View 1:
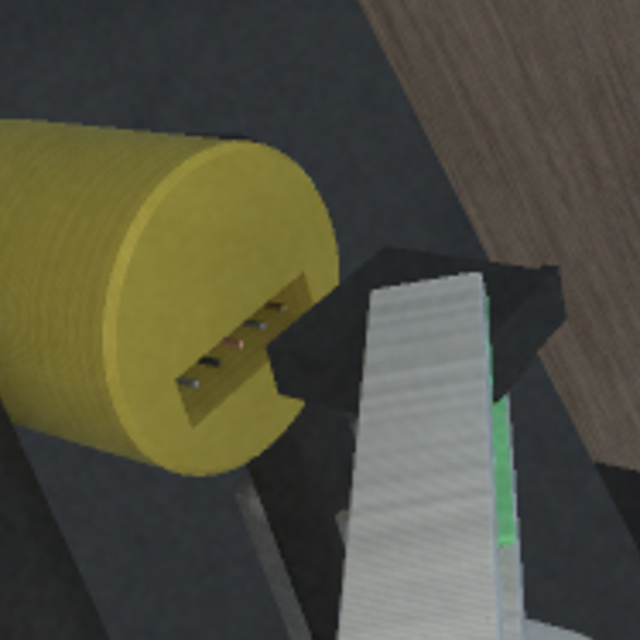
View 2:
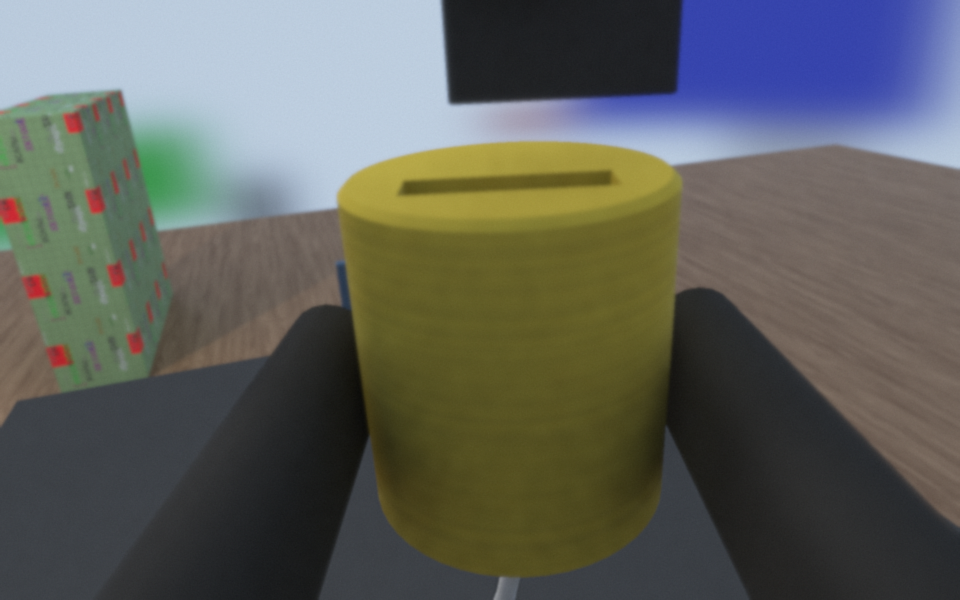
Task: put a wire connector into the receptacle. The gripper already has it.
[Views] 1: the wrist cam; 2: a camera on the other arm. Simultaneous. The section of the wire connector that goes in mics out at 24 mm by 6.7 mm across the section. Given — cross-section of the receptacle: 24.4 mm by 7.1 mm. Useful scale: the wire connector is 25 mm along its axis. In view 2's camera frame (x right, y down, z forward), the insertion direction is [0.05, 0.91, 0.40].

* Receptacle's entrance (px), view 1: (250, 346)
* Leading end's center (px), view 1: (332, 316)
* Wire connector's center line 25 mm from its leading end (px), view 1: (508, 349)
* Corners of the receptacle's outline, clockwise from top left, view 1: (175, 380), (304, 270), (317, 317), (192, 429)
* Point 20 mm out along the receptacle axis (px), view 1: (381, 374)
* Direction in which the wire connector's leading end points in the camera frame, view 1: [-0.83, -0.08, 0.56]
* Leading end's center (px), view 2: (559, 96)
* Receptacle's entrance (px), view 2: (507, 182)
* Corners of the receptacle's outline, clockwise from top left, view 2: (403, 180), (611, 170), (622, 184), (396, 196)
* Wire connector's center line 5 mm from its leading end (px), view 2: (559, 47)
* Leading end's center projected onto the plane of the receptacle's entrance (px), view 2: (559, 175)
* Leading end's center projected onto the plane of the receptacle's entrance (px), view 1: (277, 306)
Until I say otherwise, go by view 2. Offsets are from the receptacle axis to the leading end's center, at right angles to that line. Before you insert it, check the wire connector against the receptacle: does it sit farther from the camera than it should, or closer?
Farther
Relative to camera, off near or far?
Far
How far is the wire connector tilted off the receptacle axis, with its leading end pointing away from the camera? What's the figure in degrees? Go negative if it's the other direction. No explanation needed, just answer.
0
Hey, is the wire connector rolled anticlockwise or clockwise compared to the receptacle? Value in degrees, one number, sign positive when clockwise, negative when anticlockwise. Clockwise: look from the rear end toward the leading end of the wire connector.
2
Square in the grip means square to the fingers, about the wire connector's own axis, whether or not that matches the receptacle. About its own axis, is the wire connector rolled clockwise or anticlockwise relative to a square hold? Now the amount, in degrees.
Clockwise, 3 deg
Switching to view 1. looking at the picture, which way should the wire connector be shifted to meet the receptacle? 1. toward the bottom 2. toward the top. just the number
1
